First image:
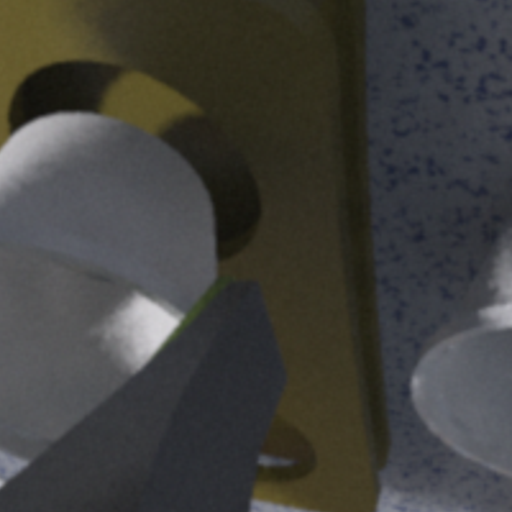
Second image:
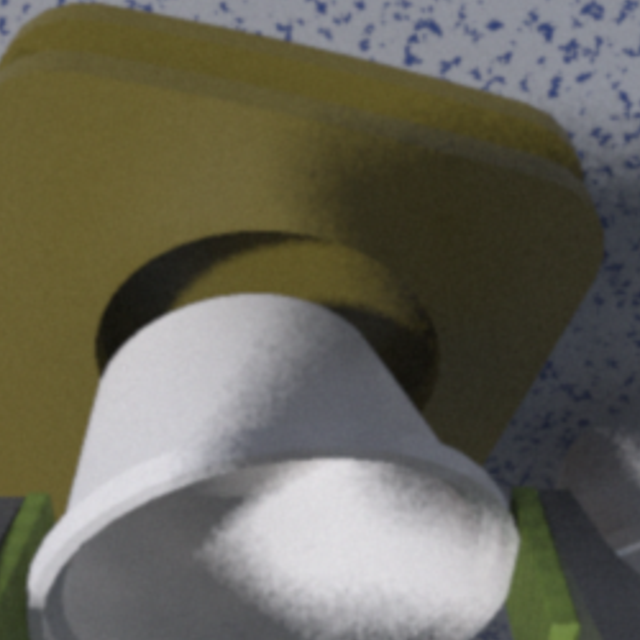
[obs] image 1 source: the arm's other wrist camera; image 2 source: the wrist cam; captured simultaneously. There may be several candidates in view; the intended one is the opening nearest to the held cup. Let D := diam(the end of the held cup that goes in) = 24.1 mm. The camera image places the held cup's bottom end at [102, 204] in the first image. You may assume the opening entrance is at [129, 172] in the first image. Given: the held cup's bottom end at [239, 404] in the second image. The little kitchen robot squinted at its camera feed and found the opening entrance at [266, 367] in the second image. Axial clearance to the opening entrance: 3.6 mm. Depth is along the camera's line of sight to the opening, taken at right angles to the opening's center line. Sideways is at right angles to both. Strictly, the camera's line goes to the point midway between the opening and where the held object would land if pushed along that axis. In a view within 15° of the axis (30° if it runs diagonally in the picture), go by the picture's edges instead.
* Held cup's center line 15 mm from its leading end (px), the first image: [66, 324]
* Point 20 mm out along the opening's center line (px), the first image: [50, 335]
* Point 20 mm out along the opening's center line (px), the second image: [255, 563]
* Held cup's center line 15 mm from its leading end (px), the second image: [266, 549]
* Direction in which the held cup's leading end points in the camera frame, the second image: [-0.20, -0.74, 0.65]
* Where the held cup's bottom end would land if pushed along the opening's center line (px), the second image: [241, 374]
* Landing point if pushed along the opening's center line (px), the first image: [116, 178]
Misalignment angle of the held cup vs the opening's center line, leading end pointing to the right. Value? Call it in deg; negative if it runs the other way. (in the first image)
-7
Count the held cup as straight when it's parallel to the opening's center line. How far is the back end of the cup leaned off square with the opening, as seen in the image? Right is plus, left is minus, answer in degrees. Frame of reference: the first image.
7°
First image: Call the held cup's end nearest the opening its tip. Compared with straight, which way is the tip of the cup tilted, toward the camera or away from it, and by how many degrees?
Away from the camera, 9°
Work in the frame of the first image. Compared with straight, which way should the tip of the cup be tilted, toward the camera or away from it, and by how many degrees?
Toward the camera, 9°
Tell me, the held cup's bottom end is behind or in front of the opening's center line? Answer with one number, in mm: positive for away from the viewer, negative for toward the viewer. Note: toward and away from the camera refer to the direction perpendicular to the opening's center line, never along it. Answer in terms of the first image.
2.1
